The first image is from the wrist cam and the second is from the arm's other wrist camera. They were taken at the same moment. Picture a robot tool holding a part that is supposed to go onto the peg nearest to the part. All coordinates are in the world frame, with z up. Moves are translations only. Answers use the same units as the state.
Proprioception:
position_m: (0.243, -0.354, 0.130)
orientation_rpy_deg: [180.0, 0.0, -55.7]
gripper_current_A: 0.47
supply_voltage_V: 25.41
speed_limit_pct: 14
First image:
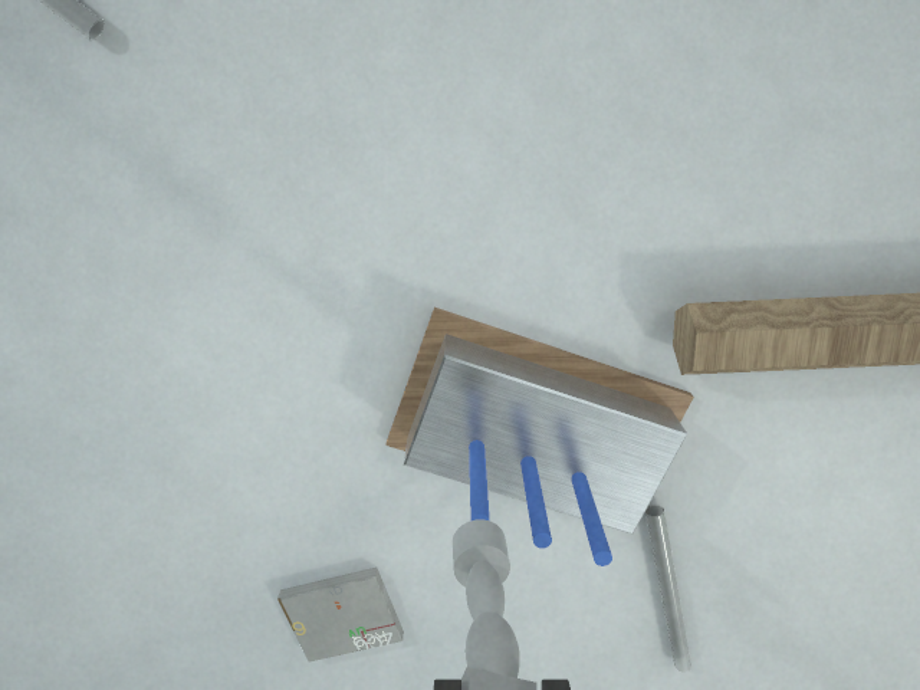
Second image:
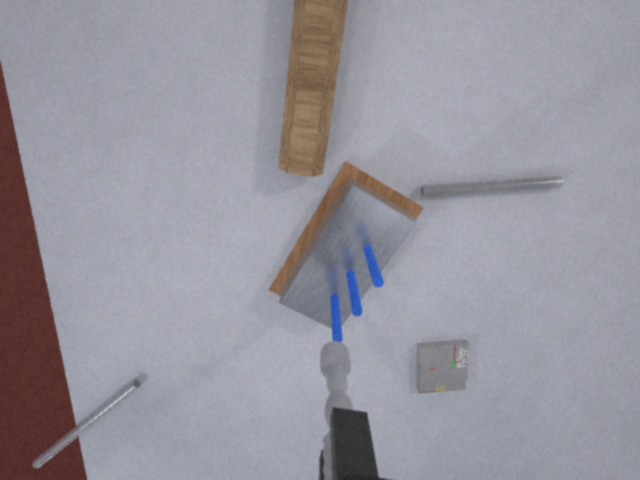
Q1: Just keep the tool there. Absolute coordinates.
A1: (0.243, -0.354, 0.130)
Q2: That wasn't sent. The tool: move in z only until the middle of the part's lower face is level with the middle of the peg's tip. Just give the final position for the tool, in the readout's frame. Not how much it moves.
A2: (0.243, -0.354, 0.119)
